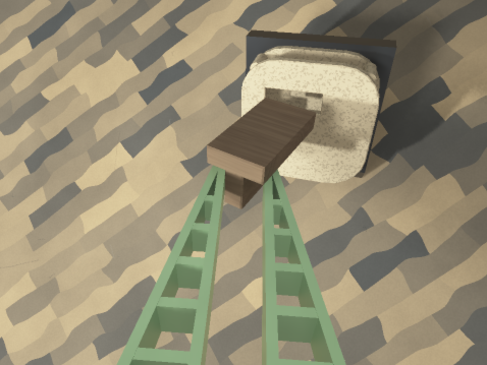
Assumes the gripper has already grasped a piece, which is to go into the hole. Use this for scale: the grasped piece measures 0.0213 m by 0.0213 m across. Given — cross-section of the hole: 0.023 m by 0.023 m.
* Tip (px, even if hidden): (287, 128)
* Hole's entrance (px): (291, 116)
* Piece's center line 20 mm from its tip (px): (263, 151)
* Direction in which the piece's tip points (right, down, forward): [0.54, -0.53, 0.66]
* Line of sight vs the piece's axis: 37.0°
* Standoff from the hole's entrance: 8.7 mm
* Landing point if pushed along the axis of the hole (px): (291, 117)
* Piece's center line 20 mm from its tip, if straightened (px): (277, 155)
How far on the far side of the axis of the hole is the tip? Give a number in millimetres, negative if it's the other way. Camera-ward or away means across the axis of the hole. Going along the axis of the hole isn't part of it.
0.4
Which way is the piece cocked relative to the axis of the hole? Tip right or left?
Right
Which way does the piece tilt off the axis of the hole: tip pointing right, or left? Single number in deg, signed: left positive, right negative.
-14.5
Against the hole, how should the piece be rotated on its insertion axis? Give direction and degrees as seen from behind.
Anticlockwise 2.5°
